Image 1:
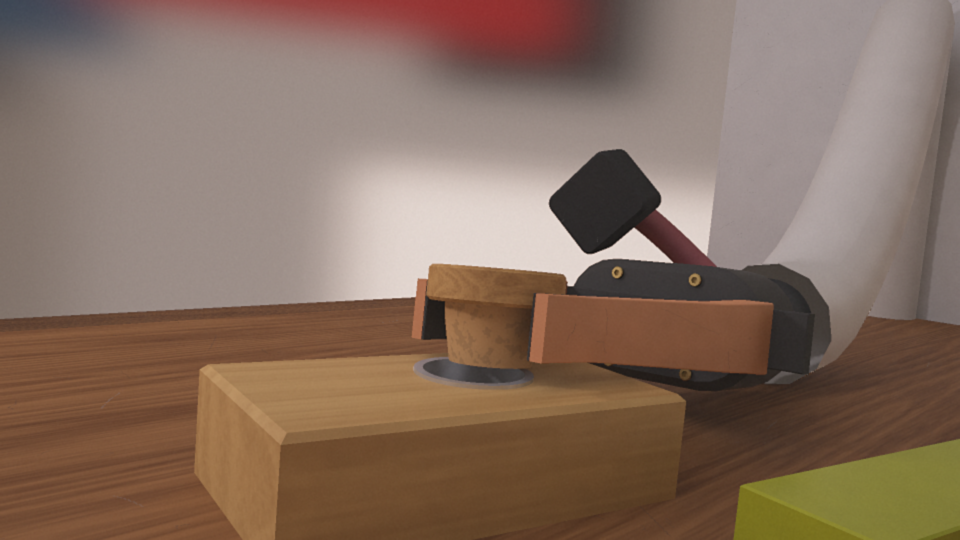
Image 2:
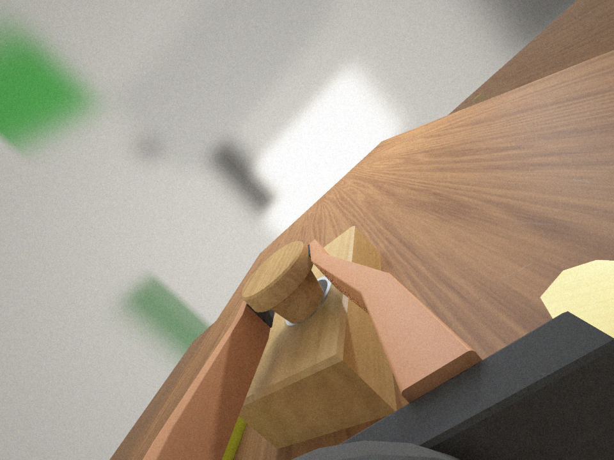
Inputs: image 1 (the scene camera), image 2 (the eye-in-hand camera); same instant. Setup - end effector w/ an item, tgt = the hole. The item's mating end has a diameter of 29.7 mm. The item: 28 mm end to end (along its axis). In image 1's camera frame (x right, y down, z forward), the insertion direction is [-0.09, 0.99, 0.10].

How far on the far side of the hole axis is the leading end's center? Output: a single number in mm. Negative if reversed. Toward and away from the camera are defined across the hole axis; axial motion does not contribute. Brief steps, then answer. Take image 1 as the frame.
Image 1: leading end at [490, 362], hole at [473, 370]
Image 2: leading end at [305, 304], hole at [307, 299]
Let g be the gap along the axis, d the offset away from image 1's camera, and s the offset to the right in image 1
s ≈ 4.6 mm
In image 1 it looks 2.6 mm out along the axis: 0.97 g + 0.22 d = 2.6
In image 2 it looks -0.8 mm out along the axis: 0.94 g - 0.33 d - 0.11 s = -0.8
Solving: g = 1.5 mm, d = 5.2 mm
=> 5.2
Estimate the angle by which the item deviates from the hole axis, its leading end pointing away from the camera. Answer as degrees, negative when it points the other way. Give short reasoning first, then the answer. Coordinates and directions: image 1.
If it were straight, the item would be seen about 78° from end-on
It's seen about 84° from end-on
Its rear end leans 84 - 78 = 6° away from the camera, so its leading end points towards the camera
=> -6
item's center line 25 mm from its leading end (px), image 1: [496, 280]
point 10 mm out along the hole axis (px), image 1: [476, 336]
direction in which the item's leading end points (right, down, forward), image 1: [-0.08, 1.00, -0.01]
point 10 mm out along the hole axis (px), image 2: [295, 287]
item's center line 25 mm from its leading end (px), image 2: [275, 271]
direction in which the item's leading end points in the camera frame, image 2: [0.63, 0.74, 0.22]
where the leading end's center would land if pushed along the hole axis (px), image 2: [307, 305]
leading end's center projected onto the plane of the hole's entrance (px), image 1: [489, 367]
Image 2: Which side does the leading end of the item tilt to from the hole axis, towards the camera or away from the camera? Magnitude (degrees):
away, 6°
